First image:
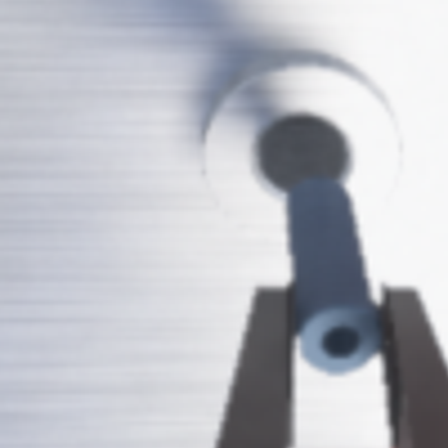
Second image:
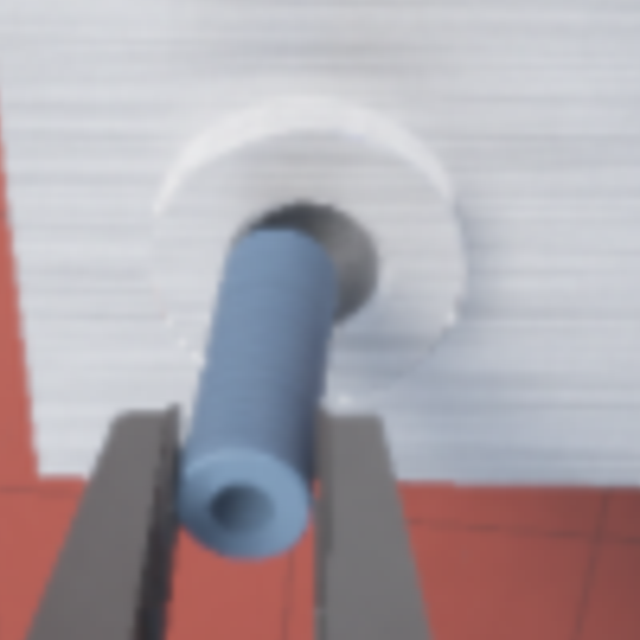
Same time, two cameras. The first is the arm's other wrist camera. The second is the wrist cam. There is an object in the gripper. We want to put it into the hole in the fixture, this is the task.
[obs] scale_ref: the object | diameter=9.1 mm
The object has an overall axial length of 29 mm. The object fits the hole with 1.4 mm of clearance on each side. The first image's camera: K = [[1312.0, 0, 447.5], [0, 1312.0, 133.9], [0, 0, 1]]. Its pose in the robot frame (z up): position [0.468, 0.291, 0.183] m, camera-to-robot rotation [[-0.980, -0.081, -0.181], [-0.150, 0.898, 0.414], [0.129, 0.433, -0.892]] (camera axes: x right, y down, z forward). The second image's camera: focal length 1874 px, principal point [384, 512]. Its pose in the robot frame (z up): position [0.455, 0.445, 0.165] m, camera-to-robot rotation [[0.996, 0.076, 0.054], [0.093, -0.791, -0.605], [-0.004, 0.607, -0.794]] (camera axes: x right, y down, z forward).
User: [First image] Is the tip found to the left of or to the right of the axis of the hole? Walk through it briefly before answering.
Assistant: Tip at [319, 208], hole at [303, 159]
Gap along the axis ≈ 7.2 mm
Pushed straight in, it lands at [317, 182]
Its miss has a component of 12.3 px right
Scale that way ≈ 7.71 px/mm
Offset = 12.3 / 7.71 = 1.6 mm
Answer: right

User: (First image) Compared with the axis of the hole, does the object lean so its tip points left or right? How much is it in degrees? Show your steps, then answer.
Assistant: Tip at [319, 208]
20 mm back along its center line: [333, 294]
If it were straight, that would be at [326, 294]
The difference has a component of 6.2 px right
At about 8.92 px/mm, that's 6.2 / 8.92 = 0.7 mm
Its tail end leans asin(0.7 / 20) = 2° that way, so its tip points left
Answer: left, 2°

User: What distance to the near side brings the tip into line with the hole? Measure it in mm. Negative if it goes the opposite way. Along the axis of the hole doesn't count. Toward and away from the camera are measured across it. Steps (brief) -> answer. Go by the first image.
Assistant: The first image: tip at [319, 208], hole at [303, 159]
The second image: tip at [279, 281], hole at [307, 273]
Let g be the gap along the axis, d the offset away from the first image's camera, and s the offset to the right in the first image
s ≈ 1.6 mm
In the first image it looks 6.4 mm out along the axis: 0.45 g + 0.89 d - 0.01 s = 6.4
In the second image it looks 0.8 mm out along the axis: 0.5 g - 0.85 d + 0.14 s = 0.8
Solving: g = 7.2 mm, d = 3.6 mm
Answer: +3.6
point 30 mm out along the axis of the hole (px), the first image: [311, 282]
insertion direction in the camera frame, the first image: [-0.13, -0.43, 0.89]
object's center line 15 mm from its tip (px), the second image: [261, 387]
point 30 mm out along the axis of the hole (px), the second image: [292, 491]
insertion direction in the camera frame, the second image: [0.00, -0.61, 0.79]
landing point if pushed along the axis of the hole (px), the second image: [283, 236]
